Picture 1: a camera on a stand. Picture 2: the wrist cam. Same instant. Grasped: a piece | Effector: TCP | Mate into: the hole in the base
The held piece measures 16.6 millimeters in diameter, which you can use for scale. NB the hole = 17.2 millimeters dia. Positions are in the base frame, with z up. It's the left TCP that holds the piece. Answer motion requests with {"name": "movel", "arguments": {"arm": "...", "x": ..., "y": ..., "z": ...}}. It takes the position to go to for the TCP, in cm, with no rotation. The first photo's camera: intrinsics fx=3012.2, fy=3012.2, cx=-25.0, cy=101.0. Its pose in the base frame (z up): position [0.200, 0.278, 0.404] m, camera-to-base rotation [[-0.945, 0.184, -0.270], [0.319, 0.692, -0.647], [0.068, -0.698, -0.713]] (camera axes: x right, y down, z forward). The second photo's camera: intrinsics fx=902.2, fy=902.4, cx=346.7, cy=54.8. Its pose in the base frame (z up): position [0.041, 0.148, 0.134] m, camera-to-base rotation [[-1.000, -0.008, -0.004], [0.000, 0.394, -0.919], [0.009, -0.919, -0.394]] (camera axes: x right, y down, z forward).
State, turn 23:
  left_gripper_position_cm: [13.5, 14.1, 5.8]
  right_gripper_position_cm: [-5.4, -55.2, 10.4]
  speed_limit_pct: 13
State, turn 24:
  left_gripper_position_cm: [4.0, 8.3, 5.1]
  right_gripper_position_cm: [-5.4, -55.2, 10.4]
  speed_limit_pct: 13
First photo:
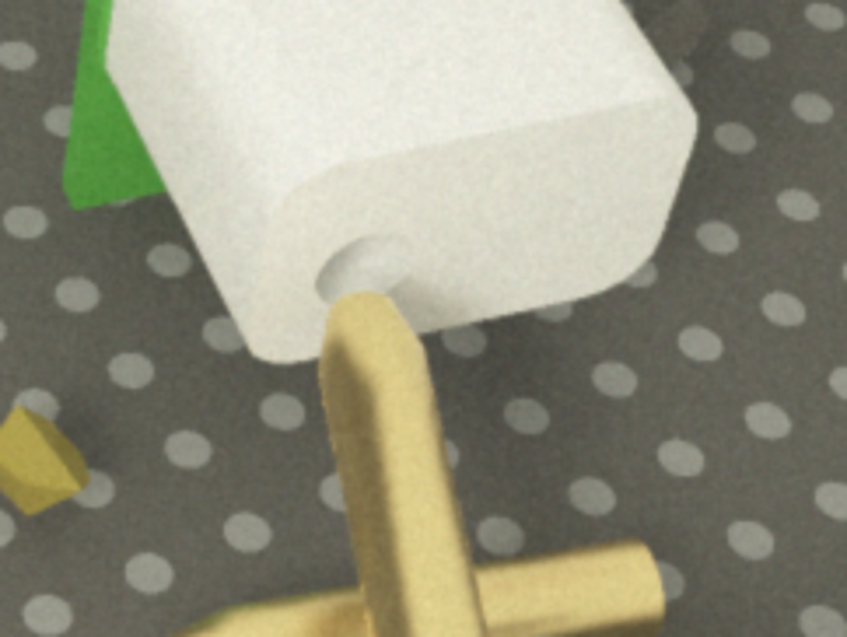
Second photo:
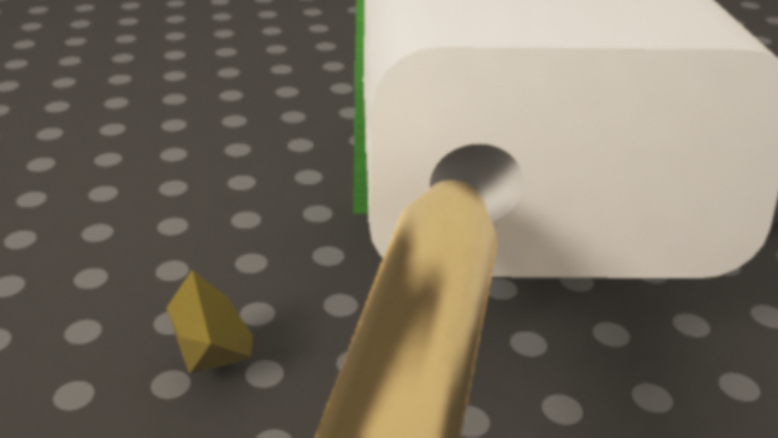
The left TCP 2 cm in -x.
{"name": "movel", "arguments": {"arm": "left", "x": 2.0, "y": 8.3, "z": 5.1}}
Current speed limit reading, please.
13%
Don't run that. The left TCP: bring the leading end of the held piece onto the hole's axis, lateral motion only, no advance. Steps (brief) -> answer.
Now at [4.0, 8.3, 5.1]
Move by [-0.5, 0.0, -0.1]
x: 4.0 - 0.5 = 3.5
y: 8.3 + 0.0 = 8.3
z: 5.1 - 0.1 = 5.0
Final answer: {"name": "movel", "arguments": {"arm": "left", "x": 3.5, "y": 8.3, "z": 5.0}}
